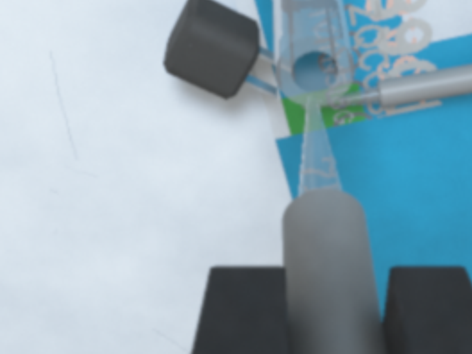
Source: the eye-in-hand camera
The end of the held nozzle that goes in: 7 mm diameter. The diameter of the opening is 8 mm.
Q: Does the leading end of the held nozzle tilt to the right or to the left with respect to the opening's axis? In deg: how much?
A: 0 deg
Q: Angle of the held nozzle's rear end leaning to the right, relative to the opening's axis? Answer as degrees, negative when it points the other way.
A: 0
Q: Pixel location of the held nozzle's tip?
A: (311, 98)
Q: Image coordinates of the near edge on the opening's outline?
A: (312, 51)
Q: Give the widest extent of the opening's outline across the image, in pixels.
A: 47
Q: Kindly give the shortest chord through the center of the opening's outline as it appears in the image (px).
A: 41
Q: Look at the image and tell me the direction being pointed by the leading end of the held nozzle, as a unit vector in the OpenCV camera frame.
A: [0.00, -0.63, 0.78]
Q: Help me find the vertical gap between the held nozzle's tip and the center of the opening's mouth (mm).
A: 8.1
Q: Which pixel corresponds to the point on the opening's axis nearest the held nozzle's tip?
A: (317, 96)
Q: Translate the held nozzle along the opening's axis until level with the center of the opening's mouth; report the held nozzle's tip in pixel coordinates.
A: (309, 73)
